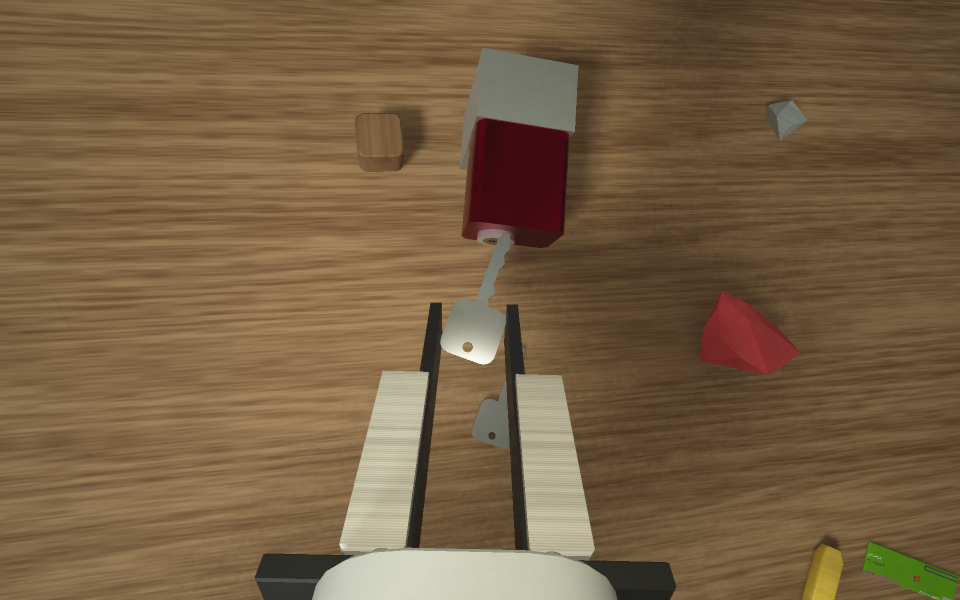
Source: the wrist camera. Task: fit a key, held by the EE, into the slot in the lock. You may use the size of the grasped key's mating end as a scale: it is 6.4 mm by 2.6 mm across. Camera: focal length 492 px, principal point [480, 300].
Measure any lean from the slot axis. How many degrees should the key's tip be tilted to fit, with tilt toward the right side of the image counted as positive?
-15°
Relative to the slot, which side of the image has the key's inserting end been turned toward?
Right
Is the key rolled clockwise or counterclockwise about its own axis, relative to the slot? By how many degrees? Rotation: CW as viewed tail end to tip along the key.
Hard to tell from this view: somewhere between 4° clockwise and 27° counterclockwise. A closer look or another angle would help.
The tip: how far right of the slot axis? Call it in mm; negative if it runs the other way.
5.2
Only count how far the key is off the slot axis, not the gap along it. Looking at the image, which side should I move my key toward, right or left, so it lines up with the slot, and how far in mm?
Left, 5.2 mm
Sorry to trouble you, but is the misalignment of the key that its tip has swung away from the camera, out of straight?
Yes
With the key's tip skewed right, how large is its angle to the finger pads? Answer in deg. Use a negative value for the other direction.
18
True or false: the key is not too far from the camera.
True
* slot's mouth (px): [495, 241]
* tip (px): [508, 234]
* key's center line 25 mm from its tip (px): [488, 290]
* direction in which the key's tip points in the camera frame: [0.33, -0.92, 0.20]
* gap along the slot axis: 4.6 mm
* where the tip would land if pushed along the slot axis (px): [508, 224]
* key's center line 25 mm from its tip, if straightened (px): [503, 294]
